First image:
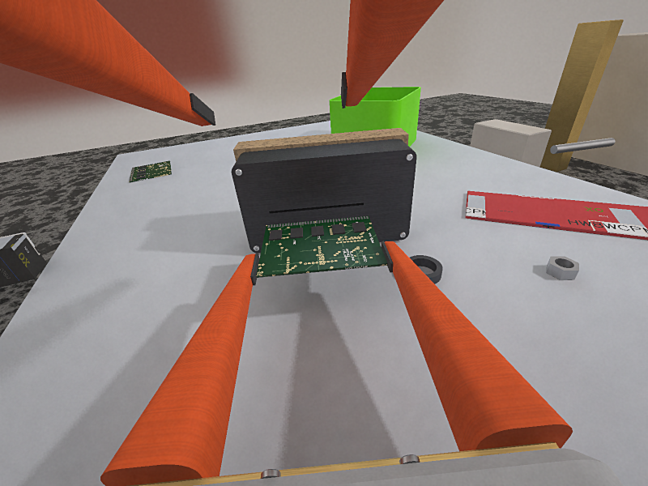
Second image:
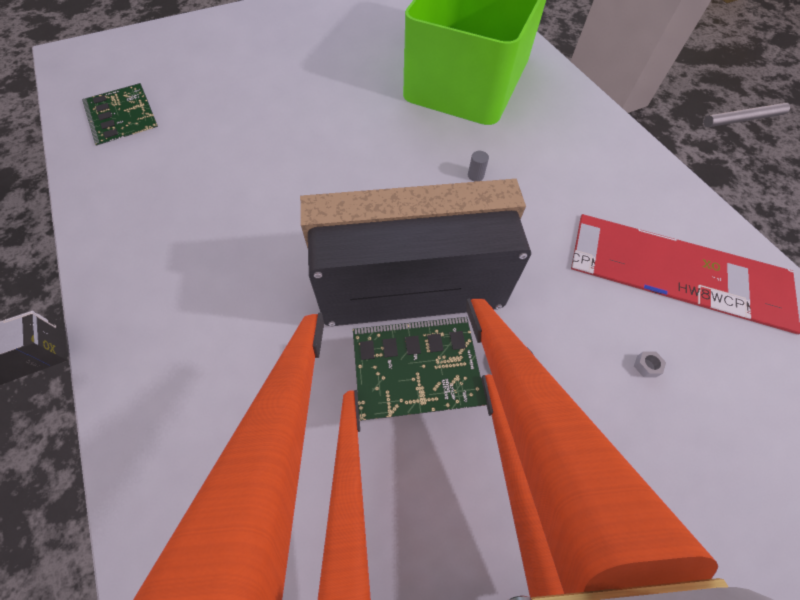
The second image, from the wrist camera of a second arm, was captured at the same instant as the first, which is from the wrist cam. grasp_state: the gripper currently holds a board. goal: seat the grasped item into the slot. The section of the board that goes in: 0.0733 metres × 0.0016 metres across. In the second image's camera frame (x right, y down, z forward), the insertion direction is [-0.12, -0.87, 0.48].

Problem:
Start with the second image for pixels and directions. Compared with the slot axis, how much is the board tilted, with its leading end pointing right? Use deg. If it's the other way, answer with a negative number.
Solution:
0
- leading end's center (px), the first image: x=317, y=221
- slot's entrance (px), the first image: x=316, y=208
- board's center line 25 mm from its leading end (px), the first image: x=319, y=240
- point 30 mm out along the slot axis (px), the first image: x=318, y=227
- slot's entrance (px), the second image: x=406, y=294
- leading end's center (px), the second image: x=410, y=323
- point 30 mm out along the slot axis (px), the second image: x=412, y=335
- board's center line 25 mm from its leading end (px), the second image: x=415, y=360
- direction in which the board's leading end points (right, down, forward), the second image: [-0.12, -0.87, 0.48]
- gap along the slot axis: 0.0211 m
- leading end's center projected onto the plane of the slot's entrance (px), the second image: x=406, y=294
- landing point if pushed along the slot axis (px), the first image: x=316, y=208
